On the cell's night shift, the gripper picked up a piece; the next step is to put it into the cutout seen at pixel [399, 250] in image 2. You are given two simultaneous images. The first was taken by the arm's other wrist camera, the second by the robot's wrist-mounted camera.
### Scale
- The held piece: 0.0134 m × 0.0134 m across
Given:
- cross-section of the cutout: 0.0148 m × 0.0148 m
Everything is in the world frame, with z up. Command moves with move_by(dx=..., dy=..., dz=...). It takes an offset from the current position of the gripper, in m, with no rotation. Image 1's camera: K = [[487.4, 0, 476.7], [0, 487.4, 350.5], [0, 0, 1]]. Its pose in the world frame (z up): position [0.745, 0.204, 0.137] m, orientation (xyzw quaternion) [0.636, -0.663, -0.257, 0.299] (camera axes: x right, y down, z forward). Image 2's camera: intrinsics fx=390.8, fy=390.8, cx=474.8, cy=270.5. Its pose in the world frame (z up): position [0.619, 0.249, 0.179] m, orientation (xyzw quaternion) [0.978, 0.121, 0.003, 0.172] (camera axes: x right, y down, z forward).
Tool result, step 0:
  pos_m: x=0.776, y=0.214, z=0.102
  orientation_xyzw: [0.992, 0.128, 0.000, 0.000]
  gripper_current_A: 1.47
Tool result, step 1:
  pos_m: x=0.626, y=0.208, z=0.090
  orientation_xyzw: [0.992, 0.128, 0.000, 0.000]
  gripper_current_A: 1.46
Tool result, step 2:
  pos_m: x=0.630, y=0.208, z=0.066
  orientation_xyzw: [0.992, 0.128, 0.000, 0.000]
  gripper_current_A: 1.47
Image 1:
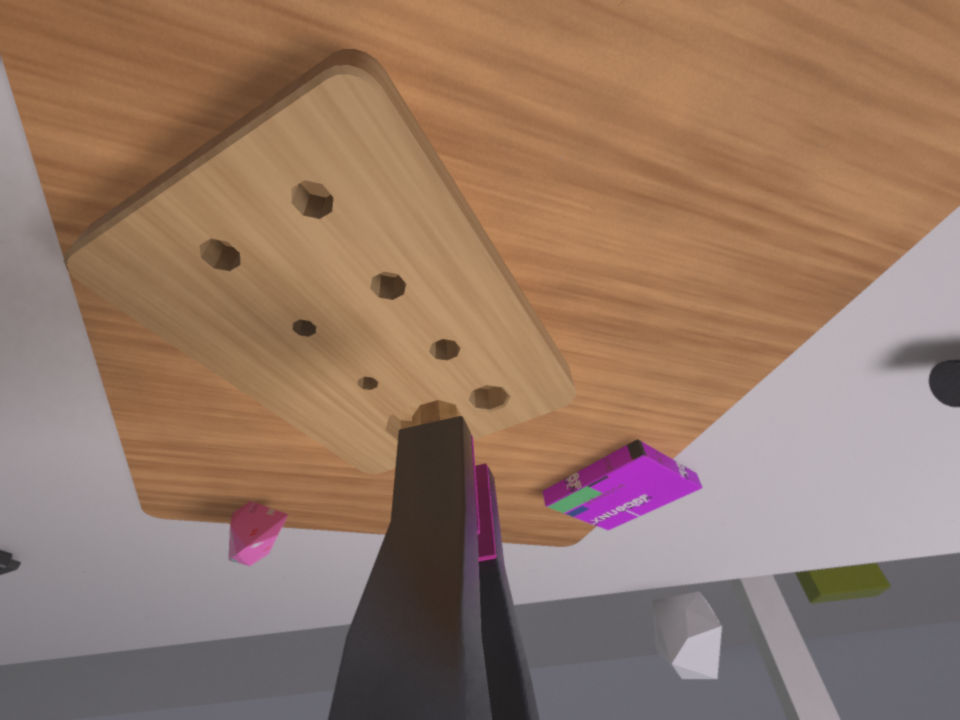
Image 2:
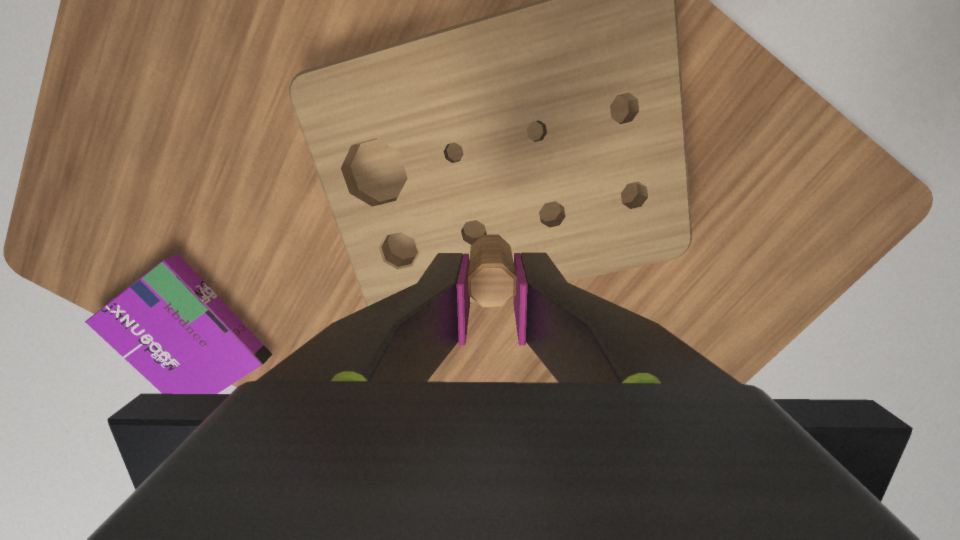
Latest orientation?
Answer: [0.992, 0.128, 0.000, 0.000]
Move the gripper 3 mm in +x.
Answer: move_by(dx=0.003, dy=0.000, dz=0.000)
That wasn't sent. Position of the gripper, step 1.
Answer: x=0.626, y=0.208, z=0.090
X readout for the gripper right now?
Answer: 0.630
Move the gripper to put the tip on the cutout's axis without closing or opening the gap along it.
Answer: move_by(dx=-0.036, dy=-0.018, dz=0.000)
